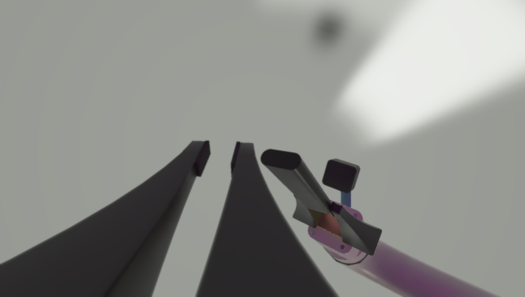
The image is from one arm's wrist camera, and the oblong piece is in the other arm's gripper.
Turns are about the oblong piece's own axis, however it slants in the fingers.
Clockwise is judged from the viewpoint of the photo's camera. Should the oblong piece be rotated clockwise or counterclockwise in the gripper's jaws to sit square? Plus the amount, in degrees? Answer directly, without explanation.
7° clockwise
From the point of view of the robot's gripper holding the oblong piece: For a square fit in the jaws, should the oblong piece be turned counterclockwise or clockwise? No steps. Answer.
Counterclockwise
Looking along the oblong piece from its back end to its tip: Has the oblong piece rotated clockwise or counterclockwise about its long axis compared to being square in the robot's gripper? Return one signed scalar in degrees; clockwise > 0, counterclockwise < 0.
7
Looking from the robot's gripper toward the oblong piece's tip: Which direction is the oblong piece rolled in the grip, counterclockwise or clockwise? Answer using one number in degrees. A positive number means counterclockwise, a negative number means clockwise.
-7
